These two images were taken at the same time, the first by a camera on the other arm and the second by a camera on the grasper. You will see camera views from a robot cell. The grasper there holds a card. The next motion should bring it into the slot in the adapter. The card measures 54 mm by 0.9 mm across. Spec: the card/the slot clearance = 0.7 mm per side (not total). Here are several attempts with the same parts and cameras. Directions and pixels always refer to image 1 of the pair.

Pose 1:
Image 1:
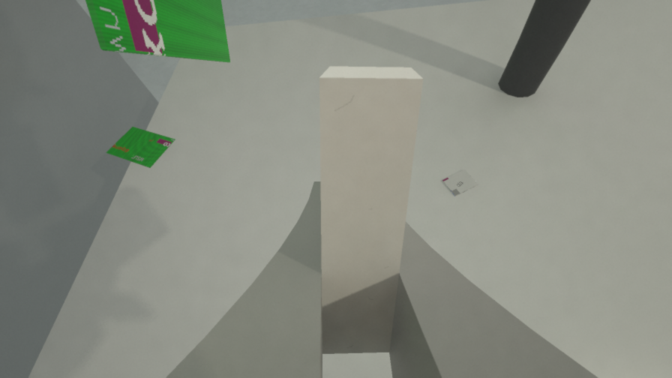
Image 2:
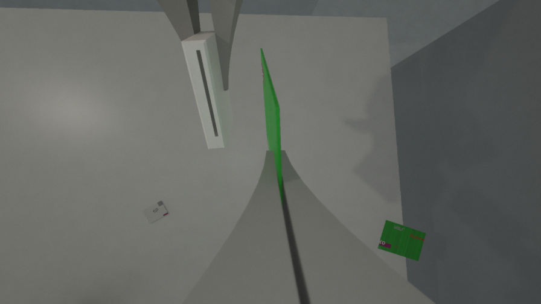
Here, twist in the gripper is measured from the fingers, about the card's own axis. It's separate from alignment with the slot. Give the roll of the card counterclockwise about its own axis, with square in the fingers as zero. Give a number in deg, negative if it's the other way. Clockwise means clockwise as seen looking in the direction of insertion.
4
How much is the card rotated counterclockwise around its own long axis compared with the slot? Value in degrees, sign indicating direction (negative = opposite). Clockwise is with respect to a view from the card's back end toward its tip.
0
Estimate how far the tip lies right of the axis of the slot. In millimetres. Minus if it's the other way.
-34.3
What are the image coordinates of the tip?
(191, 58)
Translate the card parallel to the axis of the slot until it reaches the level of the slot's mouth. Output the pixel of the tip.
(193, 68)

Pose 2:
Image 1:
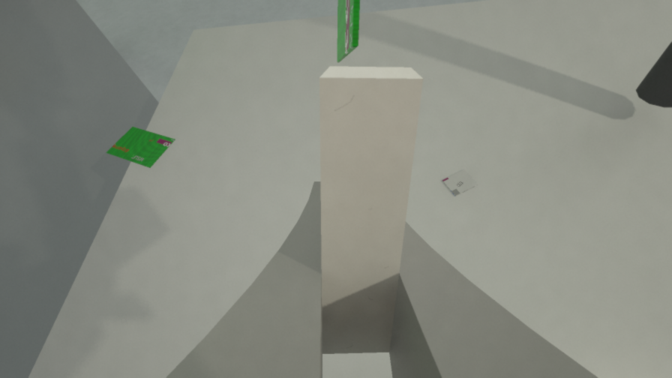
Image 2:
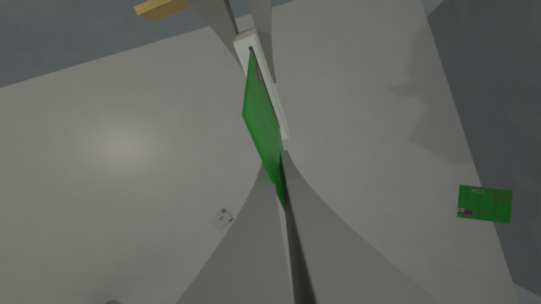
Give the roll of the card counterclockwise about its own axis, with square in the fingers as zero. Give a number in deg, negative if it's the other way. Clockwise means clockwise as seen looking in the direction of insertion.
19
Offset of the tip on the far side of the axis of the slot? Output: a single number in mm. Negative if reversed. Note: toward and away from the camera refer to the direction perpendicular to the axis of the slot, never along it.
0.6
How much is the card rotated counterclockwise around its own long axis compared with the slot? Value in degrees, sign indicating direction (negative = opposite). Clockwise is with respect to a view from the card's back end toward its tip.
0
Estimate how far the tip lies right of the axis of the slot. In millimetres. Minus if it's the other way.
-0.1
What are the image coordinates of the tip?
(343, 57)
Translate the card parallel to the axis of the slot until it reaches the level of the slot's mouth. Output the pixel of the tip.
(343, 70)
